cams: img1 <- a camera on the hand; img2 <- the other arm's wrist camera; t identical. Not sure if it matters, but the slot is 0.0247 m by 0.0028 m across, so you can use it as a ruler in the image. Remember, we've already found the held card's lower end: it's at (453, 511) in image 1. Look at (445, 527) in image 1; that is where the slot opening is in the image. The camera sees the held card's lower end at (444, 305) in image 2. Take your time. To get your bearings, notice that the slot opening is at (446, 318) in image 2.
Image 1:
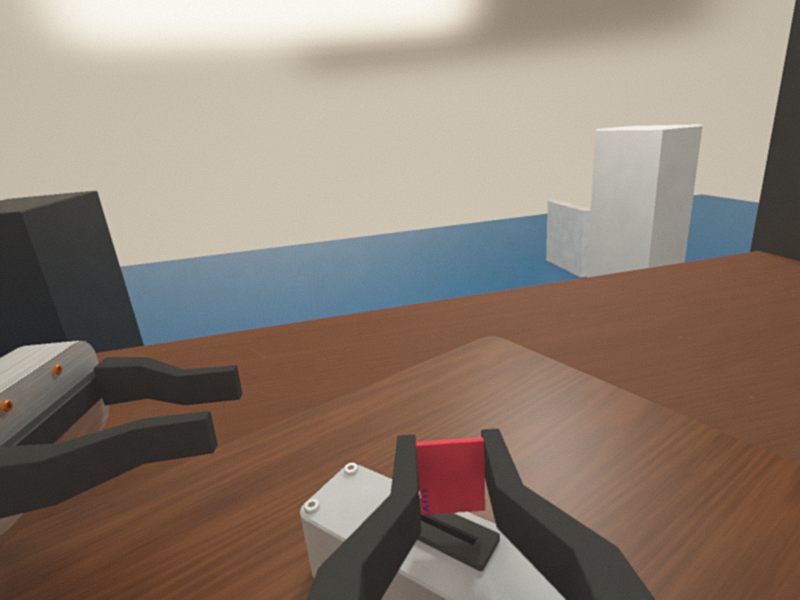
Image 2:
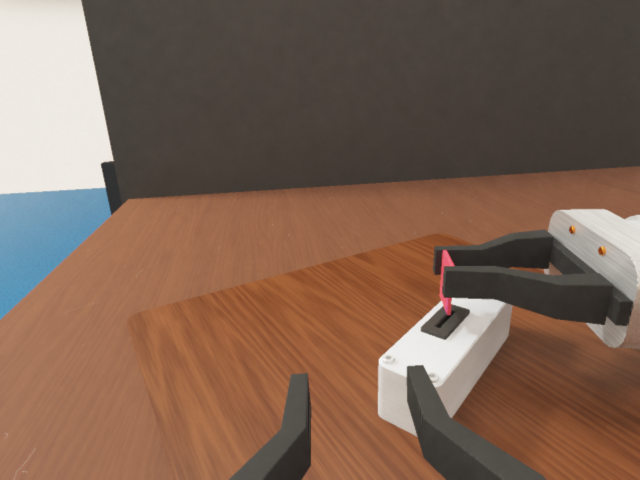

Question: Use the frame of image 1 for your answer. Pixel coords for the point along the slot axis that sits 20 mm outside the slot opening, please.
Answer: (443, 486)
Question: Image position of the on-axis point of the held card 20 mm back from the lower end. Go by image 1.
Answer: (451, 468)
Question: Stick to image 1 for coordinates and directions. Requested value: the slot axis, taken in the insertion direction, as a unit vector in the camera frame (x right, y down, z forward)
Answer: [0.08, 0.94, 0.34]
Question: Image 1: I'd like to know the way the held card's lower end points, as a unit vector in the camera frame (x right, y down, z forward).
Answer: [0.08, 0.94, 0.34]
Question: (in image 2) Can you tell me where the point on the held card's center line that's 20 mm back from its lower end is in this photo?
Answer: (447, 276)
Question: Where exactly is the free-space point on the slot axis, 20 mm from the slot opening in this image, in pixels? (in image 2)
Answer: (448, 289)
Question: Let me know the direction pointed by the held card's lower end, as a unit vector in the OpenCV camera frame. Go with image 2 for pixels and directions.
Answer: [0.03, 0.93, 0.35]
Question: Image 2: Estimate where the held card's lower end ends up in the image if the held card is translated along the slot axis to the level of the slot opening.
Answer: (444, 315)
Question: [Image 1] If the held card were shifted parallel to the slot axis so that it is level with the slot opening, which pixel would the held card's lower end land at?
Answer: (454, 525)
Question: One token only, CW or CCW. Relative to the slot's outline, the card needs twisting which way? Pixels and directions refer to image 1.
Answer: CW
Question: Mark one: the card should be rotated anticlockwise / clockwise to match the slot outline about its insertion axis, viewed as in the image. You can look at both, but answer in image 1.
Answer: clockwise
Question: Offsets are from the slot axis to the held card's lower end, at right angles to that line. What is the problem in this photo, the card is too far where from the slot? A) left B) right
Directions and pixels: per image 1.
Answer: B
